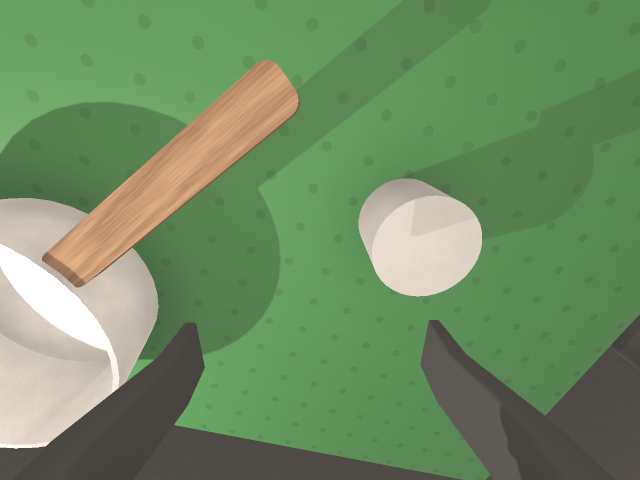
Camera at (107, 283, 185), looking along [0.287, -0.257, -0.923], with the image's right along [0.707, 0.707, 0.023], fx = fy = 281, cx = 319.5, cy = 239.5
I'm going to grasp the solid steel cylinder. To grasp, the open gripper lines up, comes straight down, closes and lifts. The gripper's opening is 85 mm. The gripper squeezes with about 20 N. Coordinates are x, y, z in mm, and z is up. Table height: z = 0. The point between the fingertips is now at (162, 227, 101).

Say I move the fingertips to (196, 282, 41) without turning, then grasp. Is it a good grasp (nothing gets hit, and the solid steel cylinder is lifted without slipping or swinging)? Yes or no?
Yes

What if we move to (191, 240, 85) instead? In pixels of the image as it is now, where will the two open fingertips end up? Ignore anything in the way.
(284, 336) and (471, 334)
